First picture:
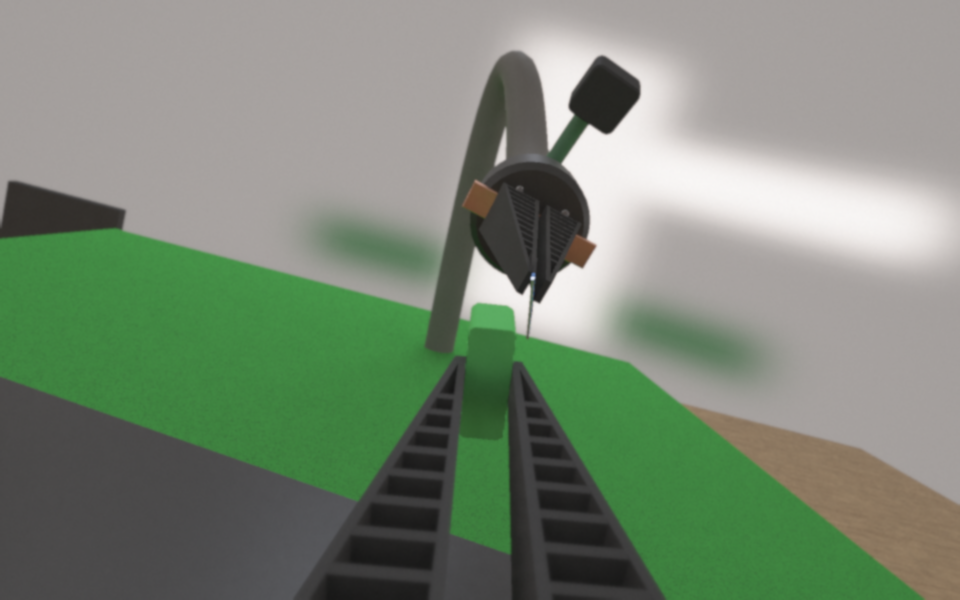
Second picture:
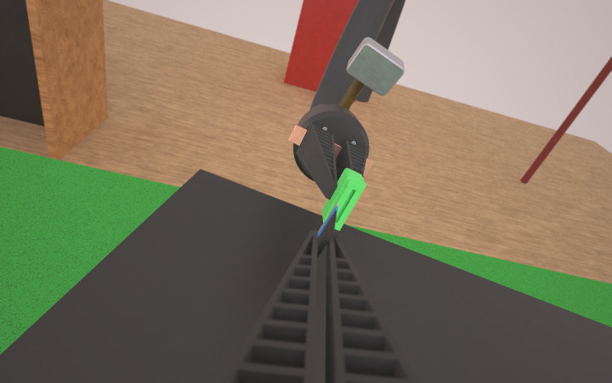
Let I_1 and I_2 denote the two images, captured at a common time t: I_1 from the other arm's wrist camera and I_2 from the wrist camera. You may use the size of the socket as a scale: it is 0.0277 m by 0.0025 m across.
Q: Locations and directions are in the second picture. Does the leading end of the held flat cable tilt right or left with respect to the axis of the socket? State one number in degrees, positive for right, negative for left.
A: 7
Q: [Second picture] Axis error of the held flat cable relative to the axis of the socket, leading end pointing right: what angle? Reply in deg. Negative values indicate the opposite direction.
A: 7
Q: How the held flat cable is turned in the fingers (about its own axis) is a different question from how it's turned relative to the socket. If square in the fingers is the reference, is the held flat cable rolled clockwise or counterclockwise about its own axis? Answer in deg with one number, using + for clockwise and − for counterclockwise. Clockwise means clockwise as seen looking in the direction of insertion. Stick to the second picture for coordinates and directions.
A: 24
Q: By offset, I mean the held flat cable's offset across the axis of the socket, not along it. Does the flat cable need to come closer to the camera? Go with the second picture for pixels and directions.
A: No.
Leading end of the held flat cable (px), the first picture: (529,309)
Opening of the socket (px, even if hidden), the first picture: (487,351)
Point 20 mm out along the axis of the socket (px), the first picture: (487,328)
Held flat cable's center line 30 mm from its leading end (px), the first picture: (533,289)
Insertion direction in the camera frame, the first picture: [-0.02, 0.36, -0.93]
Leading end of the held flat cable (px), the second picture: (325,221)
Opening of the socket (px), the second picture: (344,206)
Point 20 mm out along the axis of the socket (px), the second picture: (347,219)
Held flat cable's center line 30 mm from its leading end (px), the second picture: (320,247)
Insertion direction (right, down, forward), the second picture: [0.00, -0.37, 0.93]
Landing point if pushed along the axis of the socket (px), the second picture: (323,195)
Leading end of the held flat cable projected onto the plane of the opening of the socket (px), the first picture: (536,353)
